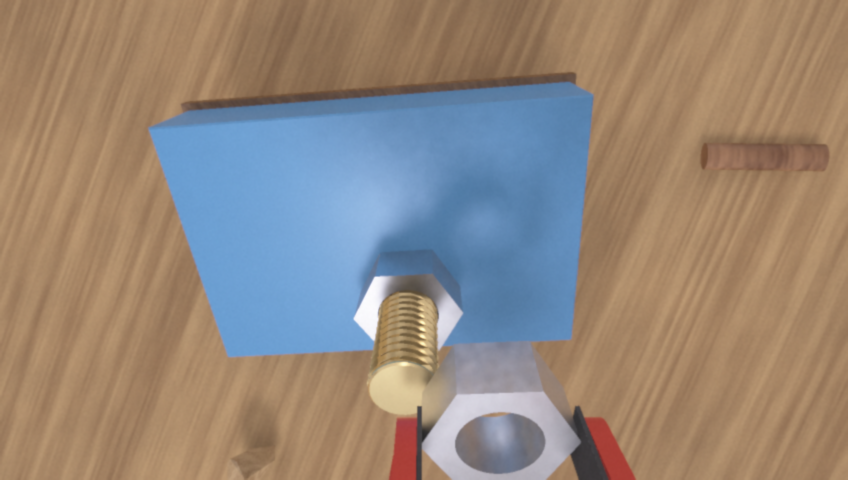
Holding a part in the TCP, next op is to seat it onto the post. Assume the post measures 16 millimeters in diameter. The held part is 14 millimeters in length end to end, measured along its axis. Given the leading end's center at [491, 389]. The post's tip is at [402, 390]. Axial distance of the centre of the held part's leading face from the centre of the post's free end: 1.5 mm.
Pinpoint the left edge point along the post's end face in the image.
[369, 391]
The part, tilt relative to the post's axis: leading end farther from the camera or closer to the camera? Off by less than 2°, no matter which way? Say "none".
none
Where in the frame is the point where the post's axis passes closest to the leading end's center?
[402, 396]
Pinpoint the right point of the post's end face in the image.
[436, 389]
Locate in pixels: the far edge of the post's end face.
[405, 414]
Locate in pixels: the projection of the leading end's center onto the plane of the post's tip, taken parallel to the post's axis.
[491, 383]
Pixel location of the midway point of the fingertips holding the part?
[496, 425]
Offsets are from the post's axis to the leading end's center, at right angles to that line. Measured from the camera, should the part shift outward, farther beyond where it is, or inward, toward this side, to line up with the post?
Outward
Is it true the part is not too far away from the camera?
Yes
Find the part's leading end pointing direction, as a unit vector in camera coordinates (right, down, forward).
[0.03, -0.45, 0.89]
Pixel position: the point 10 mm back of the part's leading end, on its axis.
[497, 428]
